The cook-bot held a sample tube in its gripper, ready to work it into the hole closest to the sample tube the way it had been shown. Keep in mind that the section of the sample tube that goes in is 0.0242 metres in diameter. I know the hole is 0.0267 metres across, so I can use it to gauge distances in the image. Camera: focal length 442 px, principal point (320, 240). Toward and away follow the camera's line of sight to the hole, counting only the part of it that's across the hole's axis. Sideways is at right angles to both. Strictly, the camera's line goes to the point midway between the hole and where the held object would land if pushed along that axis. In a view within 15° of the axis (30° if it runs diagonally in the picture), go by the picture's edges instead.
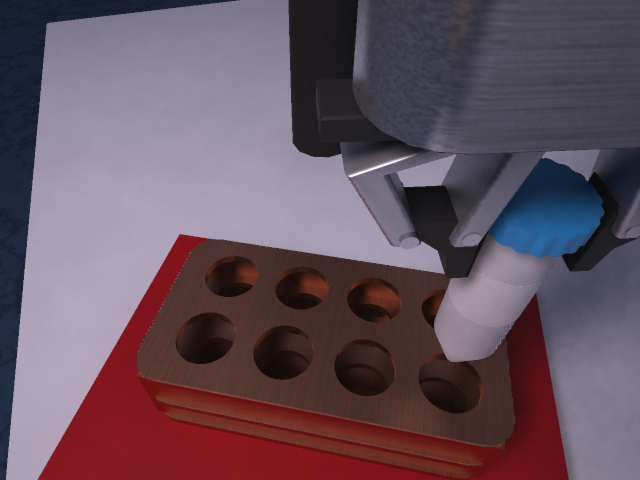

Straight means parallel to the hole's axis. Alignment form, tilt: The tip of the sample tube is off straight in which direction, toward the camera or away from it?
The tip is off straight by 3° away from the camera.

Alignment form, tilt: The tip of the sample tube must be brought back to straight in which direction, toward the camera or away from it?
The tip must be brought back 3° toward the camera.

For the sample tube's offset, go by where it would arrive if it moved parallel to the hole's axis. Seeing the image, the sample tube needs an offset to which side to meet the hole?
The right

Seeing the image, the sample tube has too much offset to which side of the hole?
The left

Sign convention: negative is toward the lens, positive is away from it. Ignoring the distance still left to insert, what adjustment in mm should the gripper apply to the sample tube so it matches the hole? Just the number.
-5.2

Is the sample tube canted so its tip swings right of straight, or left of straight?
Left
